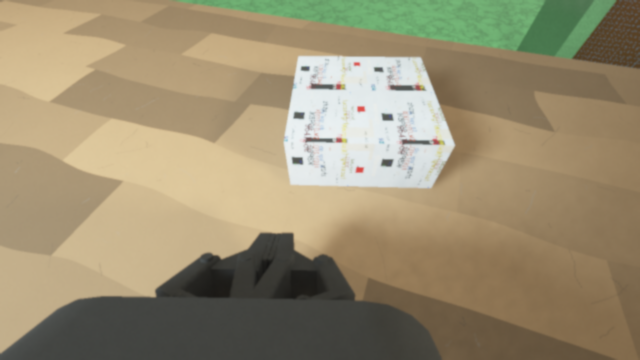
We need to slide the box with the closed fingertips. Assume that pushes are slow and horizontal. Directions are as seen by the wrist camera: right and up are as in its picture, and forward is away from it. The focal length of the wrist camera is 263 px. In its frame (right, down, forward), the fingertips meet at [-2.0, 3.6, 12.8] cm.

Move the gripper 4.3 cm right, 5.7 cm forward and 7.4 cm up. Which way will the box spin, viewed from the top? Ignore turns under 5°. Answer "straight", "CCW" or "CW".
straight

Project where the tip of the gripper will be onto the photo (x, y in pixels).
[352, 125]

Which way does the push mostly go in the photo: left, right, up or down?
up

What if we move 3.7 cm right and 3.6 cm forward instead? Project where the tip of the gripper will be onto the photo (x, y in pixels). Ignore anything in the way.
[347, 237]

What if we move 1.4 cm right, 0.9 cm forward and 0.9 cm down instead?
[308, 266]

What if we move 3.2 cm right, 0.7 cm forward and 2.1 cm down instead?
[342, 291]
